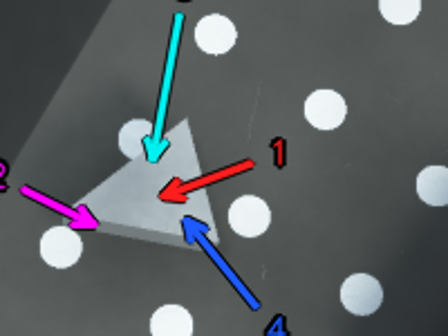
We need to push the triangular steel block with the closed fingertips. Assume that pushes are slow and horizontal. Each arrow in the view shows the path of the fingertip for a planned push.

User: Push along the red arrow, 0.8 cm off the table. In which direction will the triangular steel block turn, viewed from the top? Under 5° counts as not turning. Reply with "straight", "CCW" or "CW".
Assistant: straight

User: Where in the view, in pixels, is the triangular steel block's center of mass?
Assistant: (153, 197)

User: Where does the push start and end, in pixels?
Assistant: From (250, 163) to (163, 196)
